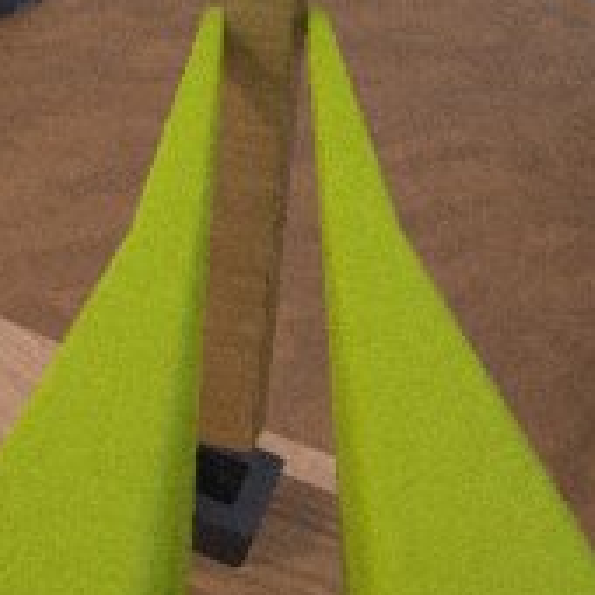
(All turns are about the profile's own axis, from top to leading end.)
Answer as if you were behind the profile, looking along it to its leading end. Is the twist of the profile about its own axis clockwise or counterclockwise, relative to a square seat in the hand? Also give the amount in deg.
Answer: Clockwise, 13°
